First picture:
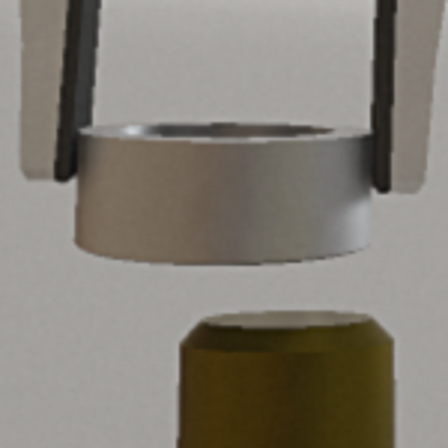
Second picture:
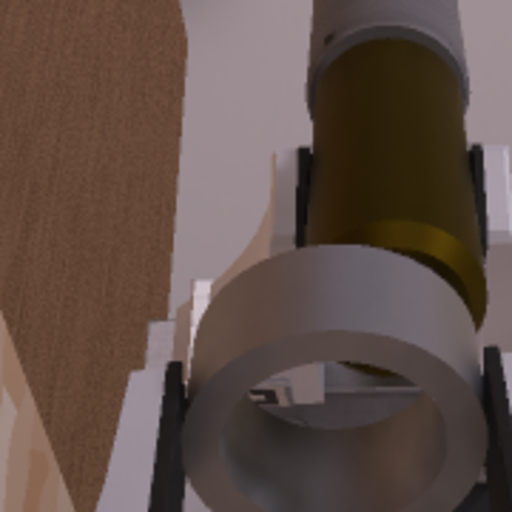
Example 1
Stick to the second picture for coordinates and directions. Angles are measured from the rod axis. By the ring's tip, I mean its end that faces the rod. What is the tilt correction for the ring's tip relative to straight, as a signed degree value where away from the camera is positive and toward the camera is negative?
+6.3°

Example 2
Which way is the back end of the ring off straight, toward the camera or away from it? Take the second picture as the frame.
Away from the camera, by 6.3°.

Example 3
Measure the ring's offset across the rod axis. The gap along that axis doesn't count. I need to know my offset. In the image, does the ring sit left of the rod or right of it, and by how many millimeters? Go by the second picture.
Left of it, 6 mm

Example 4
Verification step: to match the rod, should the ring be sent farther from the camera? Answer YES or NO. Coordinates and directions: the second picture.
YES

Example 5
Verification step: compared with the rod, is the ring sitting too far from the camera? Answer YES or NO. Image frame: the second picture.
NO

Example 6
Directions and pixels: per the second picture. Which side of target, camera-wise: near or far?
Near.
